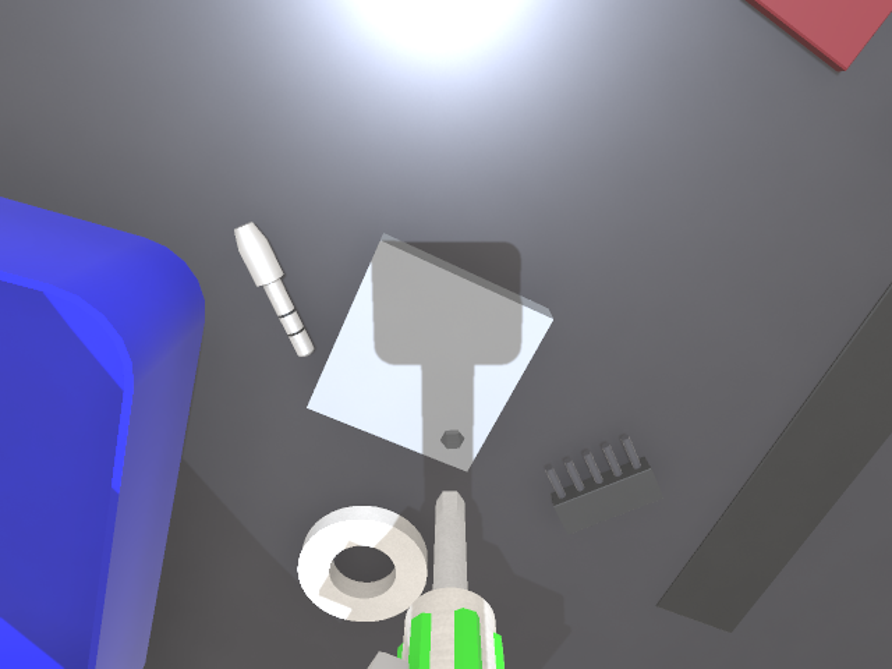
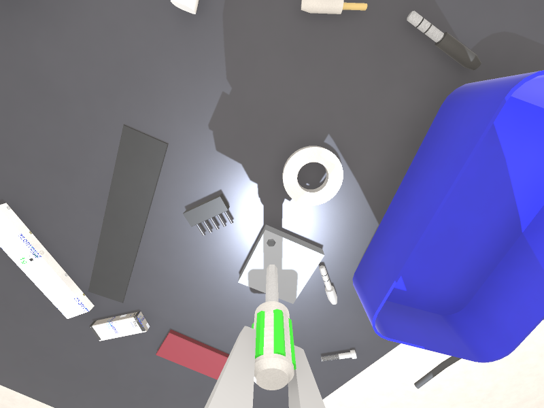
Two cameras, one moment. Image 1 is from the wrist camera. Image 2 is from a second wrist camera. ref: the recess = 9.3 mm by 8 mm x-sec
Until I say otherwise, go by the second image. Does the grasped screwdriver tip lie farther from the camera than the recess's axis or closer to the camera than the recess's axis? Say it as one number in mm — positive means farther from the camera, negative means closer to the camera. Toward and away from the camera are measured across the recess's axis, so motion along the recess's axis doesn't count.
+1.4
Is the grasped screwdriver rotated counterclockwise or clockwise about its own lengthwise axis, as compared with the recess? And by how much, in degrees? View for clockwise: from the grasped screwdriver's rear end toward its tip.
3.2° clockwise
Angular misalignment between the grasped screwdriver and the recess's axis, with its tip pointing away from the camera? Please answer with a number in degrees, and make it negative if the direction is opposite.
-0.3
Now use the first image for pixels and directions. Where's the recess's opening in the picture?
[452, 439]
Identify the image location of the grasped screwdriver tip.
[450, 500]
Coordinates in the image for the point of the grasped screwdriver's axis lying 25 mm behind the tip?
[450, 555]
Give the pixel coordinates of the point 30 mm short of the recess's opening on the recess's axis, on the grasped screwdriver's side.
[453, 487]
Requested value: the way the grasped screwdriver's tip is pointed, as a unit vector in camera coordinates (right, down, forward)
[0.00, -0.35, 0.93]
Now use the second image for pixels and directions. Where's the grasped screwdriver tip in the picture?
[272, 268]
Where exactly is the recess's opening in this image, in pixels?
[271, 242]
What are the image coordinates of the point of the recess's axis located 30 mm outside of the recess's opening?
[270, 260]
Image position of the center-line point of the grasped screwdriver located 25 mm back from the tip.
[272, 289]
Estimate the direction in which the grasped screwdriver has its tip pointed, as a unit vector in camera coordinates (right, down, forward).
[0.00, -0.35, 0.93]
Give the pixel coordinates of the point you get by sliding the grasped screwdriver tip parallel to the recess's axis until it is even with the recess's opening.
[272, 244]
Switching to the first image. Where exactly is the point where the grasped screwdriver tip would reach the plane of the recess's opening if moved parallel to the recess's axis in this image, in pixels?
[448, 436]
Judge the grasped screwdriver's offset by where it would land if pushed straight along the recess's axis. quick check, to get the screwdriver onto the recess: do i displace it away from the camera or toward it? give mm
away from the camera, 1.4 mm
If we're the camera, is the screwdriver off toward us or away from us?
toward us
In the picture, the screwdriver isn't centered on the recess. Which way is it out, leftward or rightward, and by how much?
Leftward, 1.3 mm
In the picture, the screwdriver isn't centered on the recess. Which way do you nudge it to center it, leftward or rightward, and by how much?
Rightward, 1.3 mm
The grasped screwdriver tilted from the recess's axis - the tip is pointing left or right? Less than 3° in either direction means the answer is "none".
none
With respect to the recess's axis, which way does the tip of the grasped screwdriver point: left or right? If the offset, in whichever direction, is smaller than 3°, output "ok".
ok
